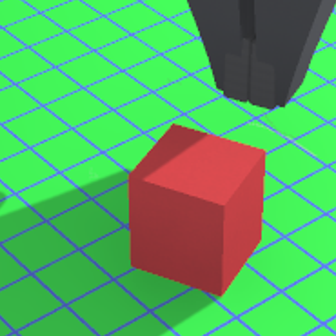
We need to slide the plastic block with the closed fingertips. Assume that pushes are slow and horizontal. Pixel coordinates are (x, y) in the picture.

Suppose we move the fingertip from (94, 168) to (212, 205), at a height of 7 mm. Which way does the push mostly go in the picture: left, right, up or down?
right

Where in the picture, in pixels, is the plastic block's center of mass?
(197, 209)

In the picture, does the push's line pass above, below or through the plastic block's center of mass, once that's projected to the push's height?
Above it

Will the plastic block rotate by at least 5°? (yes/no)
yes
